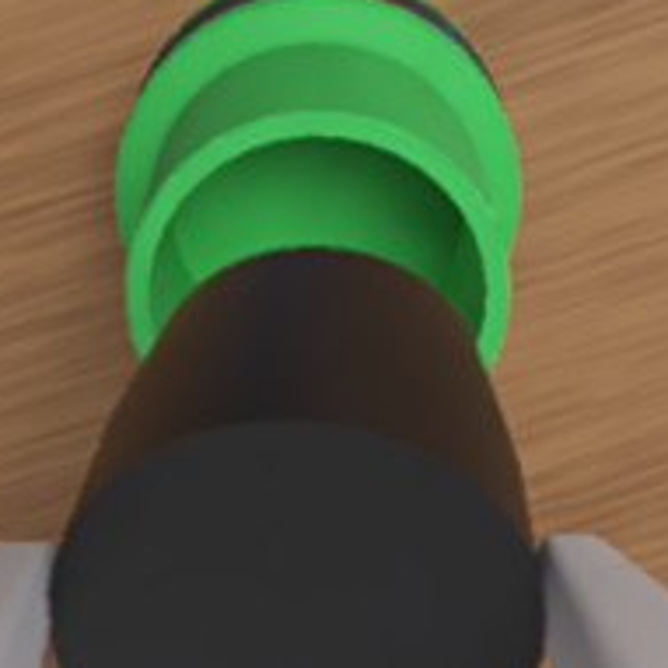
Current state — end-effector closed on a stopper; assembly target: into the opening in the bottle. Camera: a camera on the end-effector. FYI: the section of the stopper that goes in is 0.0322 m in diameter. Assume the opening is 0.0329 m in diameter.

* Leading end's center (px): (318, 389)
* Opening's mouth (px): (318, 297)
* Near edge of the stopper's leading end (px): (316, 245)
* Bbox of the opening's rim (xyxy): [148, 135, 486, 451]
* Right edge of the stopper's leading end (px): (486, 394)
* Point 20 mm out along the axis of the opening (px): (317, 383)
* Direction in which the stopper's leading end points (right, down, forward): [0.03, -0.44, 0.90]
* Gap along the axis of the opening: 27.4 mm
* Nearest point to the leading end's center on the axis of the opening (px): (317, 421)
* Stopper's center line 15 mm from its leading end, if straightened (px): (317, 475)
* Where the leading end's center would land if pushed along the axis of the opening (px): (318, 270)
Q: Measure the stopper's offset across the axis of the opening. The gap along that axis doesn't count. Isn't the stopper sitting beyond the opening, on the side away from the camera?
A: No
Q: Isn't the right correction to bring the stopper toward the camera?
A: No
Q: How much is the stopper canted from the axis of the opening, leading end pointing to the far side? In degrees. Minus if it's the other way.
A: -11
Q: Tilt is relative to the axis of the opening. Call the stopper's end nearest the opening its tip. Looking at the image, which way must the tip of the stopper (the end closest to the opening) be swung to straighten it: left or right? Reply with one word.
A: left
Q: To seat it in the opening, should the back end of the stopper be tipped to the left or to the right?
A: right
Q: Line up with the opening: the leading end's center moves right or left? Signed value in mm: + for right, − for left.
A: 0.0
